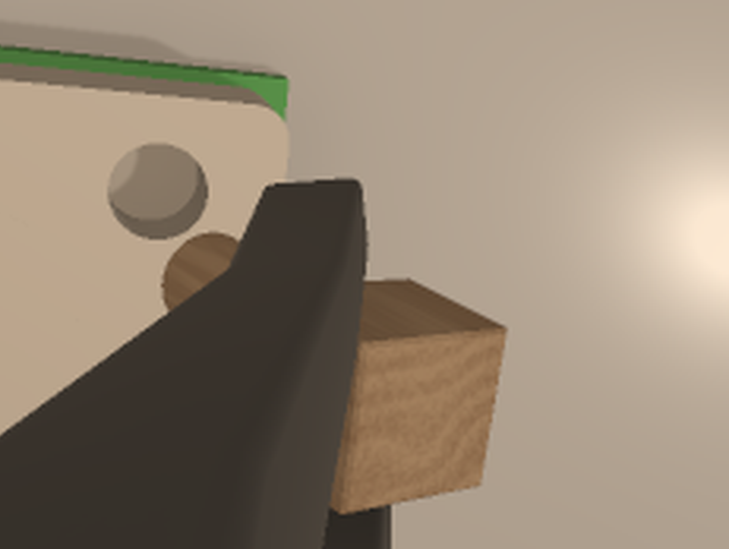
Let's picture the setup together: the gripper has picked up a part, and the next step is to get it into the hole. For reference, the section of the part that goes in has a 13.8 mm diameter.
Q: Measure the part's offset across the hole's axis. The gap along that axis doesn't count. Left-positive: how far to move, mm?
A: 0.9 mm

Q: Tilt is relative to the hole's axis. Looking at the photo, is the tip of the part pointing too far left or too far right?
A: It's pointing too far left.

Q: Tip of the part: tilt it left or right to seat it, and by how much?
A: Right by 17°

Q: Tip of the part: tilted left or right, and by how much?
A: Left by 17°

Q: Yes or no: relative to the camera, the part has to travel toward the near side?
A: No

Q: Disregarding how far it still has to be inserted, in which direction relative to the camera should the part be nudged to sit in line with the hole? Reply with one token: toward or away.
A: away

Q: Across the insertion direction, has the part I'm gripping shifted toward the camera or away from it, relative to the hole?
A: It has shifted toward the camera.
